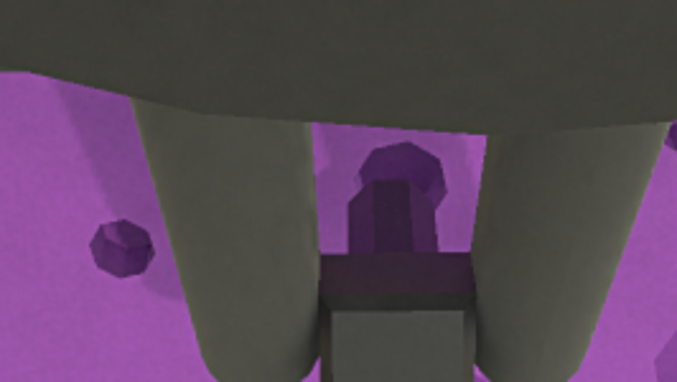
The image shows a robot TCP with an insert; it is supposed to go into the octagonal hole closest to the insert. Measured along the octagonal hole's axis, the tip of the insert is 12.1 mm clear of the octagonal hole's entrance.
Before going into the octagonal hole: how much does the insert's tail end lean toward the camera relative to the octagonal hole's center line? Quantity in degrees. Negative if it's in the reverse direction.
0.0
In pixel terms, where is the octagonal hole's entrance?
(400, 185)
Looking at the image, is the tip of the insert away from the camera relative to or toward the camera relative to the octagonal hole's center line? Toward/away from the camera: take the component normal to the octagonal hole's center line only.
Toward
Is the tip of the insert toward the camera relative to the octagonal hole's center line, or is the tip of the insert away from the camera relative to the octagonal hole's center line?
Toward
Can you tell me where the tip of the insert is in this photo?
(390, 219)
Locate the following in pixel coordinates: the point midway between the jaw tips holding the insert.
(394, 318)
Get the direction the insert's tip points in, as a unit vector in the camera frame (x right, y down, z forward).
[-0.05, -0.45, 0.89]
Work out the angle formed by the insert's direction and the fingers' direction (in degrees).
46.5°
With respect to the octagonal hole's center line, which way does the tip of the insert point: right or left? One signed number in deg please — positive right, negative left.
0.0
